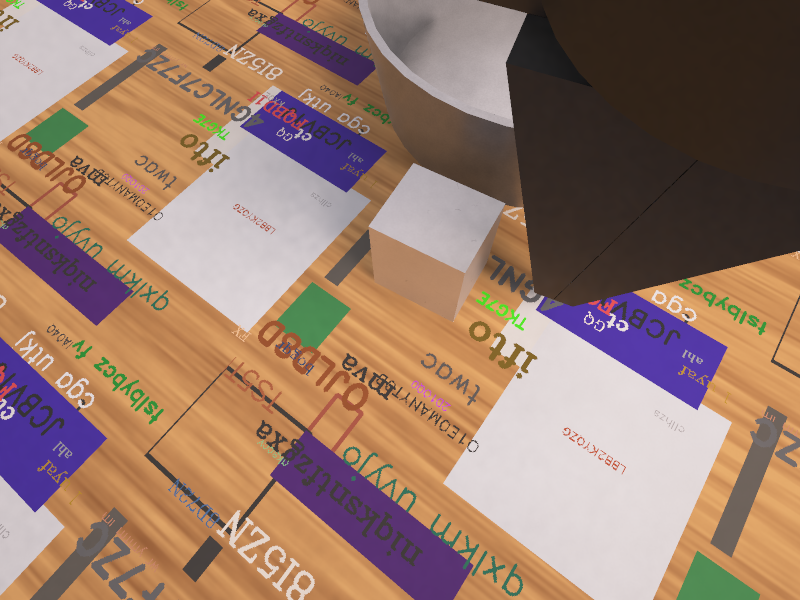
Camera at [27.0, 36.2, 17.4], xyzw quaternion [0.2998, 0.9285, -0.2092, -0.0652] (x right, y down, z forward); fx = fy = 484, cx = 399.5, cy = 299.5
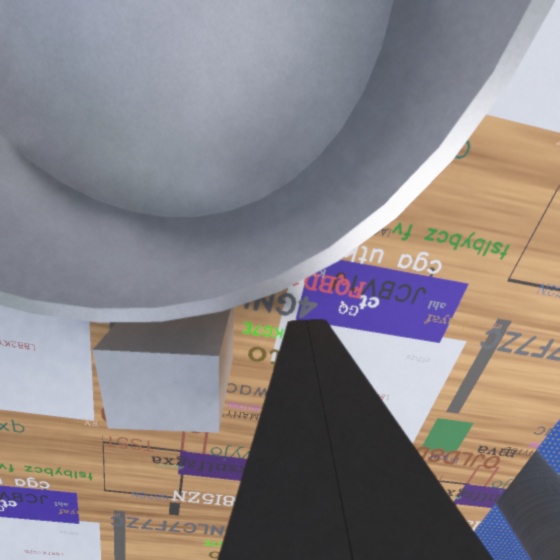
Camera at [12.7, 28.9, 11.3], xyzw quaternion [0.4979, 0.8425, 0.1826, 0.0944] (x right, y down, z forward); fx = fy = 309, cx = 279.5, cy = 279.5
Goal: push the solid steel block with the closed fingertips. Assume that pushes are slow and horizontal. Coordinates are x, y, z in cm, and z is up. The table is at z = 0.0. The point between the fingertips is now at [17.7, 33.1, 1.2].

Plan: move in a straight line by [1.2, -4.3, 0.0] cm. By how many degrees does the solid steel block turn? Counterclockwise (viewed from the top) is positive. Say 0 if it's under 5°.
25

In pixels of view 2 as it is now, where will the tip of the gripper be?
[190, 302]

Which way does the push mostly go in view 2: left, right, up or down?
left

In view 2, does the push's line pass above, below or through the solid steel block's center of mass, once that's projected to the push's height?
Above it
